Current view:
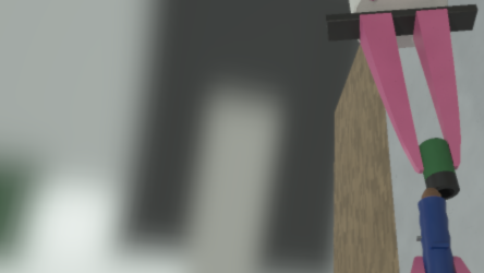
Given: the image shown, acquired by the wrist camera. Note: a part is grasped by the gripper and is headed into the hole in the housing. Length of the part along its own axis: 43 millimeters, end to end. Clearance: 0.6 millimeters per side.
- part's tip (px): (430, 191)
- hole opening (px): (444, 193)
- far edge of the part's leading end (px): (431, 194)
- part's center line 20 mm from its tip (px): (434, 233)
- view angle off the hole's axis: 63°
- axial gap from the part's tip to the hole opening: 0.25 cm
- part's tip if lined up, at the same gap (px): (445, 198)
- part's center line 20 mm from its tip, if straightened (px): (440, 235)
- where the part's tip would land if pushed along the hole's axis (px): (429, 186)
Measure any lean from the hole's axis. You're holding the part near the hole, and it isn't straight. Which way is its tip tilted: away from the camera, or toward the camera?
away
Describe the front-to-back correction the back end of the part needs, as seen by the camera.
Leaning away from the camera
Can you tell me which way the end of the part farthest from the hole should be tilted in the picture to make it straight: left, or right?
Right
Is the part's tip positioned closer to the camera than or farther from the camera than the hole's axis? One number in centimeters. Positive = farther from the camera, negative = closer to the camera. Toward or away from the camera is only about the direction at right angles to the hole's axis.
-0.98
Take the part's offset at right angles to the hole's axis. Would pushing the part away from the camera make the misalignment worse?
No
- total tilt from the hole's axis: 9°
